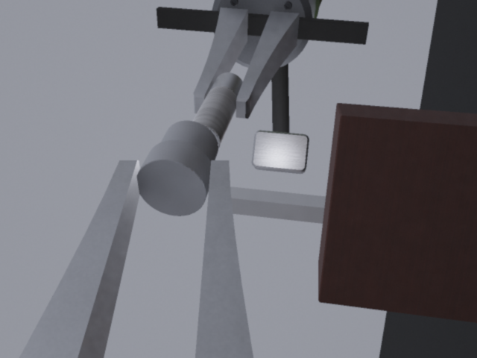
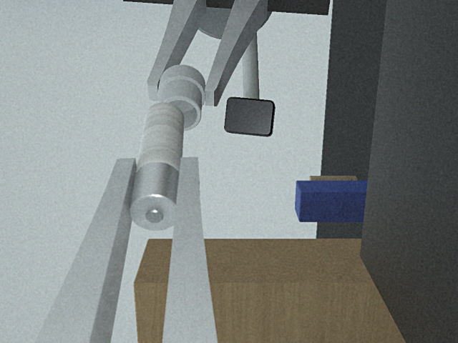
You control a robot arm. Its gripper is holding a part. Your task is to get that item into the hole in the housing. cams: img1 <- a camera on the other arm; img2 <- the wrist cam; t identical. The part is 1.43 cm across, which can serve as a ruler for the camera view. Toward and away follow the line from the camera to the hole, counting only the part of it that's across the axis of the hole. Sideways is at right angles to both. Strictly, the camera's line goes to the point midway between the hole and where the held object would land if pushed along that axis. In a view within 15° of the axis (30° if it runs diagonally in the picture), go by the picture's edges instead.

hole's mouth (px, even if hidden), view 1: (191, 143)
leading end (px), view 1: (202, 140)
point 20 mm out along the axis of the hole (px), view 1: (205, 113)
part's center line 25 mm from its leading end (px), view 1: (217, 110)
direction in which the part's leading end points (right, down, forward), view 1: [-0.20, 0.58, -0.79]
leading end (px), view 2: (164, 118)
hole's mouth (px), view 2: (179, 114)
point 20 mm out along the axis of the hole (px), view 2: (177, 143)
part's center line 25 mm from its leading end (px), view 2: (160, 160)
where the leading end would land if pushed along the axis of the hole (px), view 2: (169, 82)
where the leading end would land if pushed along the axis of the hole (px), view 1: (185, 180)

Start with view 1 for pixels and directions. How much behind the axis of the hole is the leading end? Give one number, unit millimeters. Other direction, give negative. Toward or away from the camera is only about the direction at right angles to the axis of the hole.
16.0

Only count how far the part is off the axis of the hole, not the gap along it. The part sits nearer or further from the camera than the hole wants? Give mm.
Further, 16.0 mm.

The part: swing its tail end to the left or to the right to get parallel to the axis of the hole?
left

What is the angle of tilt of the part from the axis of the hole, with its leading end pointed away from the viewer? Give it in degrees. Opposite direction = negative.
-1
